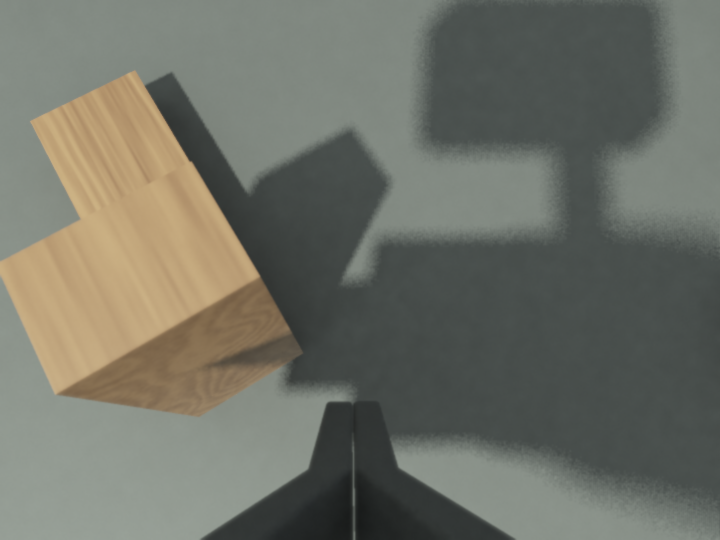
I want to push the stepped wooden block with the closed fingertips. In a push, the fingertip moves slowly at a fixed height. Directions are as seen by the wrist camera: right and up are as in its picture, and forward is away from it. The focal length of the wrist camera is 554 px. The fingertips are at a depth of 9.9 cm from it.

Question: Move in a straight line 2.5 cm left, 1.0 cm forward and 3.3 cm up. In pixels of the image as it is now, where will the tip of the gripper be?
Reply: (225, 256)

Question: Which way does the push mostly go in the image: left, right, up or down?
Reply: up

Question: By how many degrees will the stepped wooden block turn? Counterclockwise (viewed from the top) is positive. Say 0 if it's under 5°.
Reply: 14
